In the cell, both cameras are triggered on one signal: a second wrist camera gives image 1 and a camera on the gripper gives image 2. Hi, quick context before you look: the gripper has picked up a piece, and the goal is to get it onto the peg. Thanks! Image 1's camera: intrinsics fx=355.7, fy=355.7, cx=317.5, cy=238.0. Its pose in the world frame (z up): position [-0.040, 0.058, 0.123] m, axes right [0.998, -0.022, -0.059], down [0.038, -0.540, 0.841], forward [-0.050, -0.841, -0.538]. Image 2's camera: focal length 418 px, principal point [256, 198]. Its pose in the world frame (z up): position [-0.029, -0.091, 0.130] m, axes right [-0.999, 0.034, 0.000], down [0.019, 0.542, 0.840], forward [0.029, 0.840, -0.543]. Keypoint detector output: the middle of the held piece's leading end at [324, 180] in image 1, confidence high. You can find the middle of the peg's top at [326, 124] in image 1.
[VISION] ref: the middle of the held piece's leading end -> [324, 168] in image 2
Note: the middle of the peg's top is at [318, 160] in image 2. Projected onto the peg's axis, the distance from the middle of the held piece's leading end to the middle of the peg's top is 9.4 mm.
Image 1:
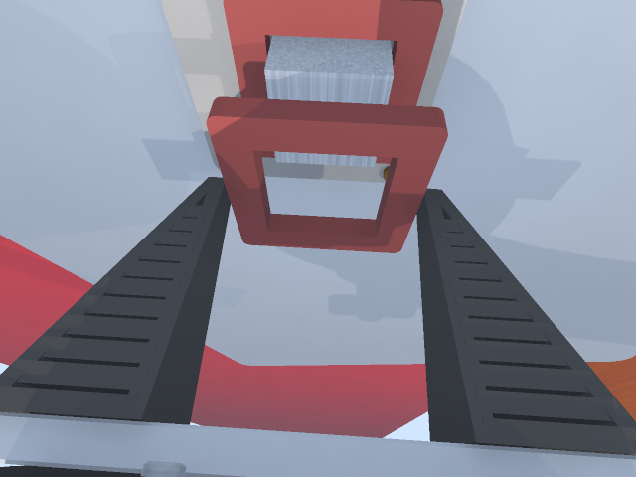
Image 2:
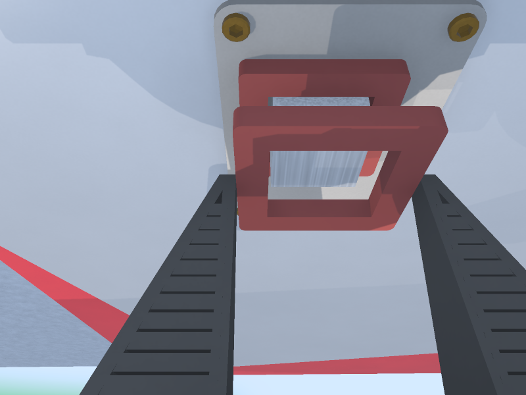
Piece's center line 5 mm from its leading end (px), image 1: [323, 197]
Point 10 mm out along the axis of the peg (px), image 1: [324, 155]
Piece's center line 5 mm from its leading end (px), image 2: [326, 185]
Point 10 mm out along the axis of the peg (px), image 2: [321, 190]
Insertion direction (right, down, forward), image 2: [0.00, -0.84, 0.54]
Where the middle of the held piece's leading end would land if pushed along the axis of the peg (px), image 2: [321, 140]
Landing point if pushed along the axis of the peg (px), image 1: [326, 152]

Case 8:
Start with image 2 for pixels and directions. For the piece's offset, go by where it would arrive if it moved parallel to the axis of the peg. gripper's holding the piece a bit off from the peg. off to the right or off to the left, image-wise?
to the right

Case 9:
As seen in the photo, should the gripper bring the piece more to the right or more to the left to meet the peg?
It should bring it more to the left.

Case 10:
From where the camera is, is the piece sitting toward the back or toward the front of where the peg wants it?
front

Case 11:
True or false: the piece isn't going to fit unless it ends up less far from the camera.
False

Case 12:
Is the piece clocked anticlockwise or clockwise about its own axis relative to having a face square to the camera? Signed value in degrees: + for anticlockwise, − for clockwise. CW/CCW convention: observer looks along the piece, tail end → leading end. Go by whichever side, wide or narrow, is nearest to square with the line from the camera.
-11.4

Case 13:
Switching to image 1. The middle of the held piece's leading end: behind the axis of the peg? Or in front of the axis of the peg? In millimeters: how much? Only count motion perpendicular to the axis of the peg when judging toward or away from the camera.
Behind, 8.8 mm

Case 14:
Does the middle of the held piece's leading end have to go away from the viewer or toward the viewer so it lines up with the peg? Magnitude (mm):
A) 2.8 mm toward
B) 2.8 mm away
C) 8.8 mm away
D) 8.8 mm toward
D
